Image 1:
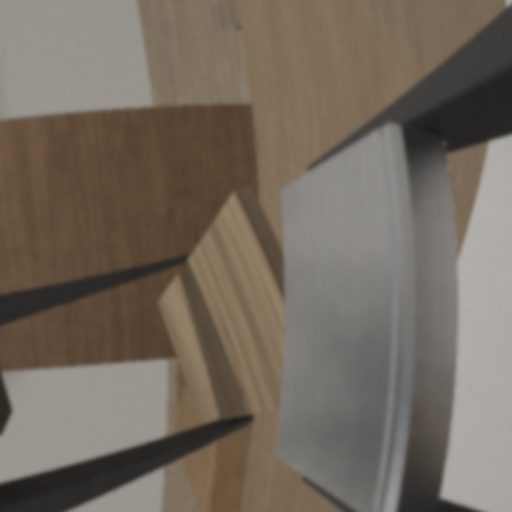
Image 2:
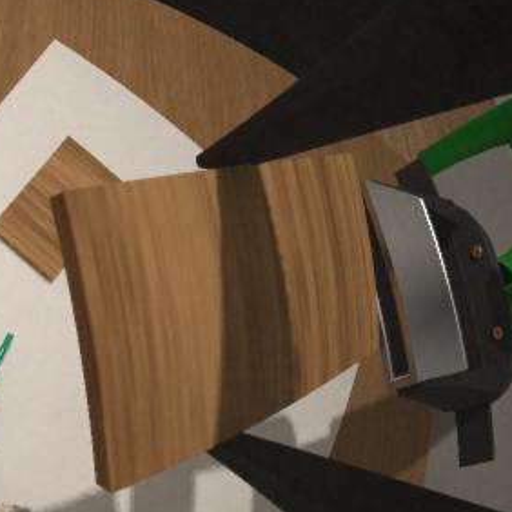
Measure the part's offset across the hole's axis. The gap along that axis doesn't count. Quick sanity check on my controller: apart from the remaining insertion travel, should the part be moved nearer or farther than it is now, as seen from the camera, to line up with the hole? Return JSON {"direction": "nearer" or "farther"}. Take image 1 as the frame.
{"direction": "farther"}
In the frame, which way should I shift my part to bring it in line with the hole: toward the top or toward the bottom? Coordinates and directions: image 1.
bottom
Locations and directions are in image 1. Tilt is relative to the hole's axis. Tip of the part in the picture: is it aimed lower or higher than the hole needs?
higher
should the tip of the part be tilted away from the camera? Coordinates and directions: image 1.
no
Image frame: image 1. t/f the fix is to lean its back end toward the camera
false
